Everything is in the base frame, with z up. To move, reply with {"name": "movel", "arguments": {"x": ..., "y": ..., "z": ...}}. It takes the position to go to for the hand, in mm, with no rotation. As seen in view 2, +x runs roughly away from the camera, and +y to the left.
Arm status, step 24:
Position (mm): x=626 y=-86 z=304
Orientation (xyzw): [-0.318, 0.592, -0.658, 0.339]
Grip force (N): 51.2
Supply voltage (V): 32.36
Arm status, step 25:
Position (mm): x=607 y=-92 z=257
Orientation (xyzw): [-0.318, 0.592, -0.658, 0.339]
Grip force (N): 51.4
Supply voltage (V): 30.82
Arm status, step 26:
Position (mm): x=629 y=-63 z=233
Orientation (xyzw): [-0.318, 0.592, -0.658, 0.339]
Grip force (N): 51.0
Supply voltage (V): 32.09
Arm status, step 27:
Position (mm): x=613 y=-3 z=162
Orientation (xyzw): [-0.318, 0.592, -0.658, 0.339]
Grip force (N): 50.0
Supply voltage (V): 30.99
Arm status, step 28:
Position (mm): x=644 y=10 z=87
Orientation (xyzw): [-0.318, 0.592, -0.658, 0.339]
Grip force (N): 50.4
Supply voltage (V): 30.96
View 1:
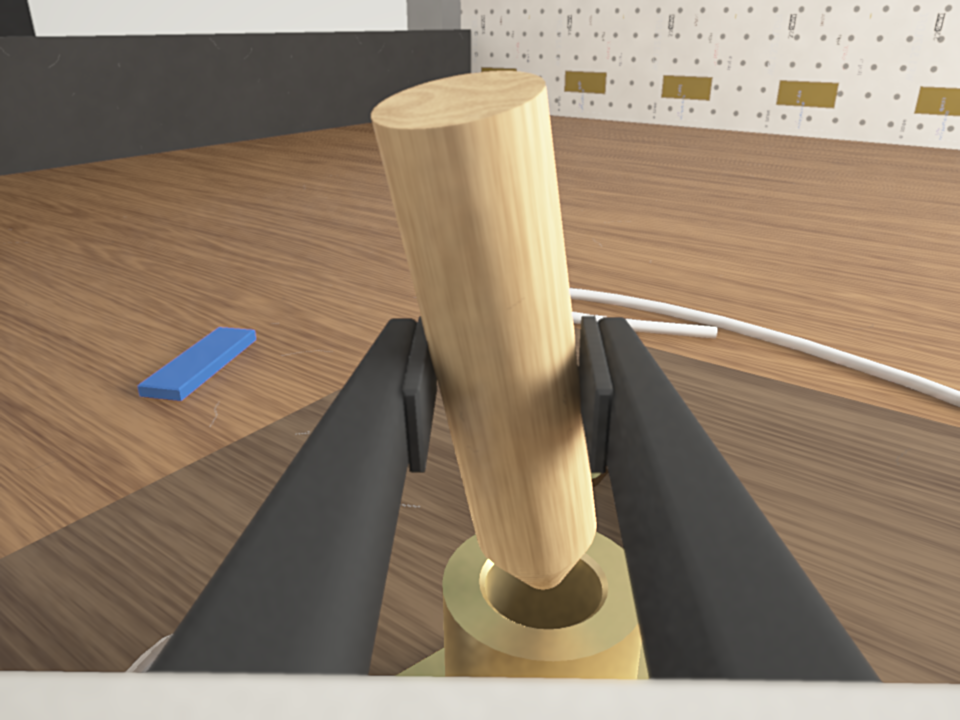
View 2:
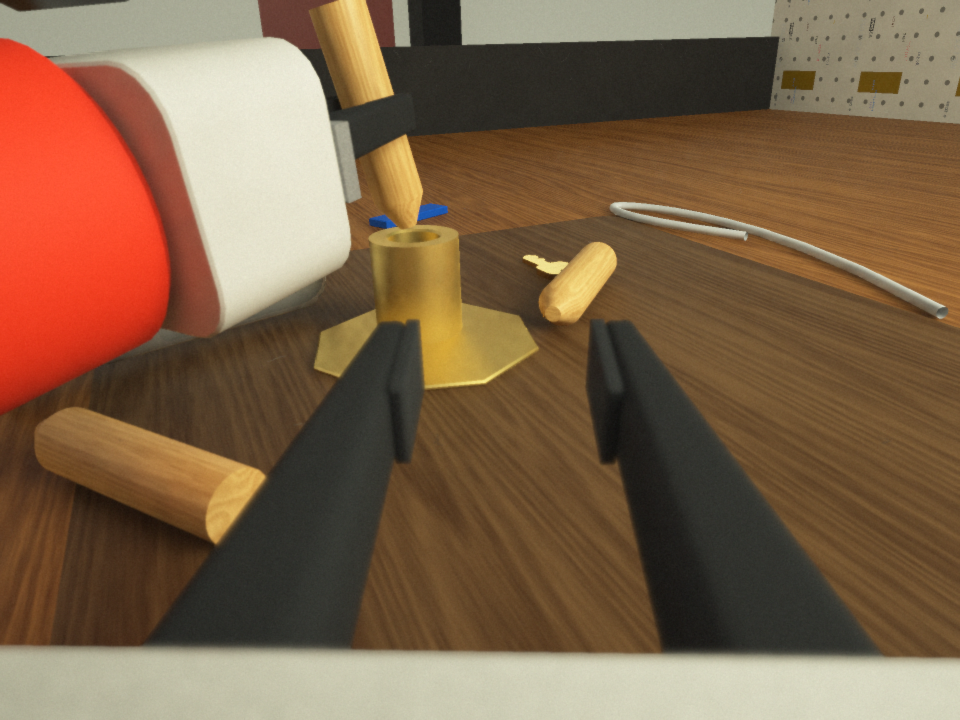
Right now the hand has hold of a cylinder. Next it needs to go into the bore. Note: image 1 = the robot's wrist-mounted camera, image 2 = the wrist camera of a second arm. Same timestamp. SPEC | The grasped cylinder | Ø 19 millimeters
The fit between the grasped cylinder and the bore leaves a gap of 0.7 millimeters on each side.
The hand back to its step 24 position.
{"name": "movel", "arguments": {"x": 626, "y": -86, "z": 304}}
